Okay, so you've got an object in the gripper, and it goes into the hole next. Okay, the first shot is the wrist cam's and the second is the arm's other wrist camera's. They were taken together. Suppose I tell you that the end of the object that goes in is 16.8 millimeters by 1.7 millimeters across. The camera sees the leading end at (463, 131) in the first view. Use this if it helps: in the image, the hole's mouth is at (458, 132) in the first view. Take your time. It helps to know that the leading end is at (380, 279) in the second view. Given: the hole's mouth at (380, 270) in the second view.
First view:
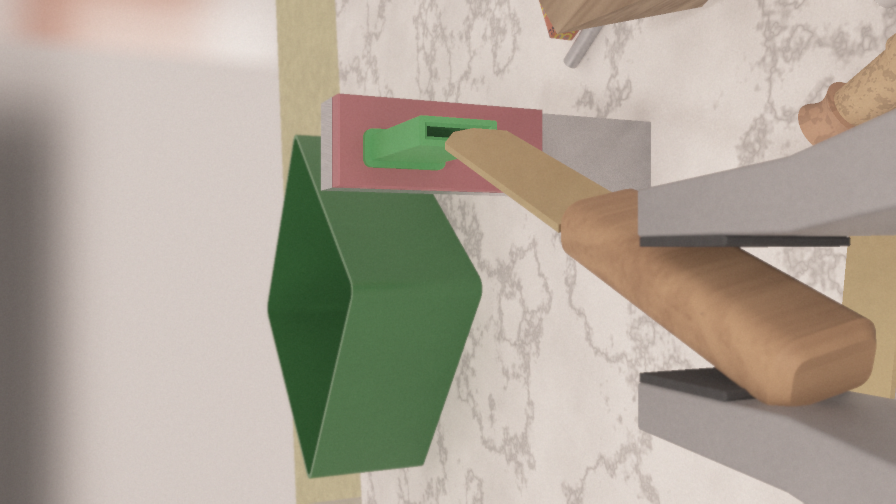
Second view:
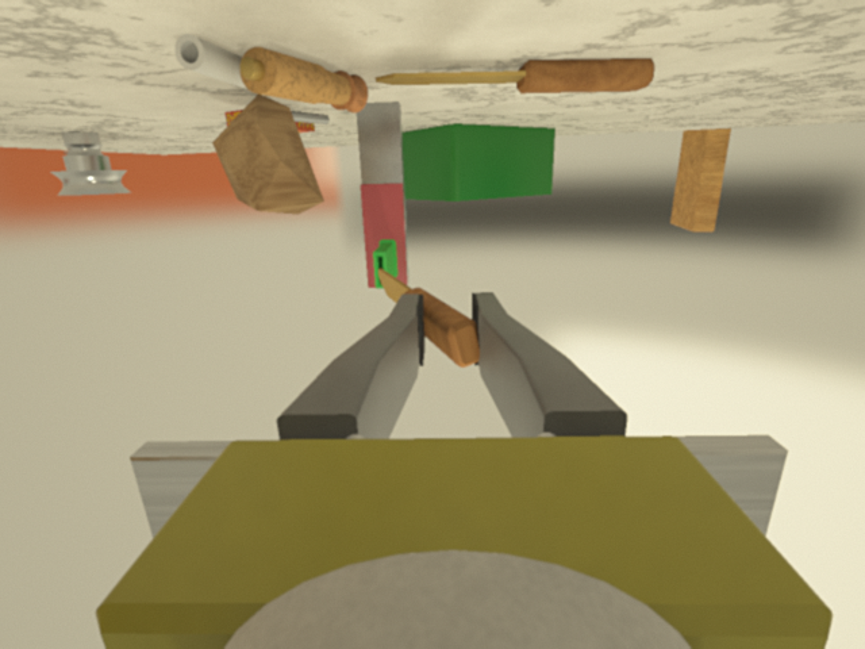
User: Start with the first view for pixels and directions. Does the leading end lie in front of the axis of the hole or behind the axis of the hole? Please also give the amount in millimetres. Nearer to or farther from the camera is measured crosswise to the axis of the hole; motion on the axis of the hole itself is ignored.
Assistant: 4 mm in front
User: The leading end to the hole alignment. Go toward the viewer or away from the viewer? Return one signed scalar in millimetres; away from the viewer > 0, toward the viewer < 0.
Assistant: 4
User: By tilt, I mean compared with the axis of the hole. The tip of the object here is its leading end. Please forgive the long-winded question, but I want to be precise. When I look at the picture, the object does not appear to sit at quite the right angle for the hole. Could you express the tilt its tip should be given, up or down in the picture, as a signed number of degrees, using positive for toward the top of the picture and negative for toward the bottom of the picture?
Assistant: -21°
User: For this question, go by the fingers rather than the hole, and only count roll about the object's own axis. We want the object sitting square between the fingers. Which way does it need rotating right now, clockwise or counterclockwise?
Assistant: It needs rotating clockwise, by 14°.
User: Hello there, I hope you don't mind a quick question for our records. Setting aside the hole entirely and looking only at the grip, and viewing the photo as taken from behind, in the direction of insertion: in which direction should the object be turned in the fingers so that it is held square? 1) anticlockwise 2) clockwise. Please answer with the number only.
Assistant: 2
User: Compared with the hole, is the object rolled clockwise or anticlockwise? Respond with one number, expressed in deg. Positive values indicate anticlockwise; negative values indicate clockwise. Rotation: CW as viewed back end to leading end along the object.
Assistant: 14
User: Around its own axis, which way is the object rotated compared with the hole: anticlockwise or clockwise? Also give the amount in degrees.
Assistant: 14° anticlockwise
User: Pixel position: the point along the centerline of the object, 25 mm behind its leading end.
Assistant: (506, 159)
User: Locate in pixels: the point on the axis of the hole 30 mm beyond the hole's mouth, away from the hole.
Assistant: (511, 115)
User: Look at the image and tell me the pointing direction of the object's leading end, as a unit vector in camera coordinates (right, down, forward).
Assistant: [-0.38, -0.38, 0.84]
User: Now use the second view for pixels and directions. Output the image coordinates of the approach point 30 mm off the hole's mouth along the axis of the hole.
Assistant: (373, 281)
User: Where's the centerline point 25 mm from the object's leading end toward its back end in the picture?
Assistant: (392, 288)
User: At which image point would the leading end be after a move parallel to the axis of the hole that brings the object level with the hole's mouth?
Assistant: (383, 276)
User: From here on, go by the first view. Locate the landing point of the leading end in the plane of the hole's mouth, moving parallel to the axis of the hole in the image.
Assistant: (447, 136)
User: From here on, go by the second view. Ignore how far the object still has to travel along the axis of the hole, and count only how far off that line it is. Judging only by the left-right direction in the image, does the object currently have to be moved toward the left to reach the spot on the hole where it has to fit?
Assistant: Yes
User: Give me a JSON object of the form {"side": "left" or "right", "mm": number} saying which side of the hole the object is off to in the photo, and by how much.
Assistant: {"side": "right", "mm": 1}
